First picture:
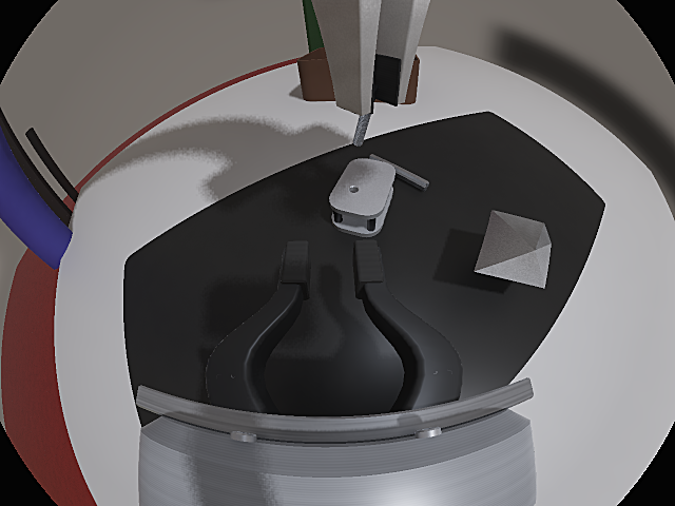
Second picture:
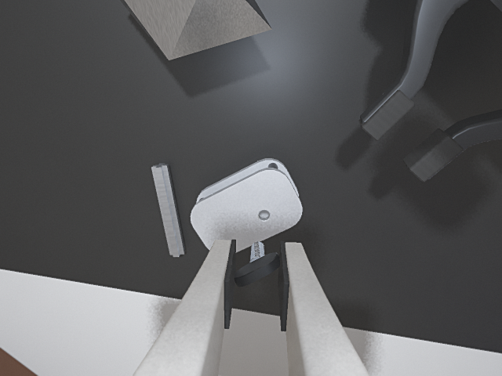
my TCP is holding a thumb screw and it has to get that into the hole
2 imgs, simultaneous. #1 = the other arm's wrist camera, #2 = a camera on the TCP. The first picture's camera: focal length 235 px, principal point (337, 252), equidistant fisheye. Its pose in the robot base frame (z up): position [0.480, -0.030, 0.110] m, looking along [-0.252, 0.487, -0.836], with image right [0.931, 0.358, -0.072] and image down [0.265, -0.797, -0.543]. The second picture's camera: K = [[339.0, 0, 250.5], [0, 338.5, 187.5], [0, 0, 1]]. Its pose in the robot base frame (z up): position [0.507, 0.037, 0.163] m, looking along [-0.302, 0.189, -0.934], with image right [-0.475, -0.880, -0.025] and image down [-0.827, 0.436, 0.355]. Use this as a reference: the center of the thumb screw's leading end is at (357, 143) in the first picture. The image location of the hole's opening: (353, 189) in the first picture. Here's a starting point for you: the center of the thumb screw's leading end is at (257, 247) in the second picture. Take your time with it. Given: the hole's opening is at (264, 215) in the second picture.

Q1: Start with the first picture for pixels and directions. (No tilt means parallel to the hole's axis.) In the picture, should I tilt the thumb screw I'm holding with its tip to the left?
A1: No
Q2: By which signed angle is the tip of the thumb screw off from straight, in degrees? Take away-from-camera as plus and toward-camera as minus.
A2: +13°
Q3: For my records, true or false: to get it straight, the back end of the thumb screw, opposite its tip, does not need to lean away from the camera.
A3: False
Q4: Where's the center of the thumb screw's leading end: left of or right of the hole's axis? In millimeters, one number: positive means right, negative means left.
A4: +3
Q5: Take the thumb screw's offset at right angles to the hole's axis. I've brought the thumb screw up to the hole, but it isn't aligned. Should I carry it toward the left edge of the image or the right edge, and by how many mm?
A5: The left edge, 3 mm
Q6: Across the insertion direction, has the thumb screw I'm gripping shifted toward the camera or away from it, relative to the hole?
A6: It has shifted away from the camera.
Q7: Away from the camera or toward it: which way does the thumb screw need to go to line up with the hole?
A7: toward
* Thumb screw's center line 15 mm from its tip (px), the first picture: (363, 120)
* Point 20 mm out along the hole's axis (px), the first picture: (352, 161)
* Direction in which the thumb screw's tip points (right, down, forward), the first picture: [-0.13, 0.34, 0.93]
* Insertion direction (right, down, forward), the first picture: [0.07, 0.54, 0.84]
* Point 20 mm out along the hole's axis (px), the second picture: (264, 236)
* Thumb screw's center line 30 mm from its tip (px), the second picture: (257, 271)
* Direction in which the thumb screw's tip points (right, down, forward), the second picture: [0.03, -0.06, 1.00]
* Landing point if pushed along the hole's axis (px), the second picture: (258, 214)
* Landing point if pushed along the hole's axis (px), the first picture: (358, 187)
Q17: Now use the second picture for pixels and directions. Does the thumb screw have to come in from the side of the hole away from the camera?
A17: No
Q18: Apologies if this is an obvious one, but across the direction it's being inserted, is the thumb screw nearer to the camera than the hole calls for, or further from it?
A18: nearer
